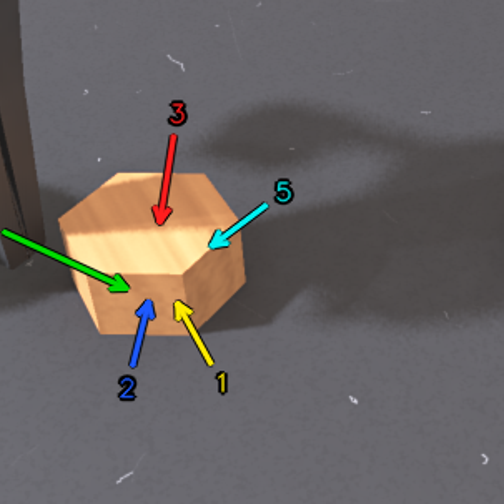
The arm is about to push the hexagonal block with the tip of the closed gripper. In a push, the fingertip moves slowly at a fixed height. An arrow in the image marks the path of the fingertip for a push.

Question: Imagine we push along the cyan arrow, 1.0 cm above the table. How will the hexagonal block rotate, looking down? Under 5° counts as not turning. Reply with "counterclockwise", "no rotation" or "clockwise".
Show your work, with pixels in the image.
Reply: The push goes from [265, 205] to [212, 245].
In the image, it goes mostly left.
The center of mass is at [153, 251]. Projected to the push's height, it's at [155, 258].
The push's line passes below the center of mass.
Pushing left, below the center of mass, turns it clockwise.
Answer: clockwise
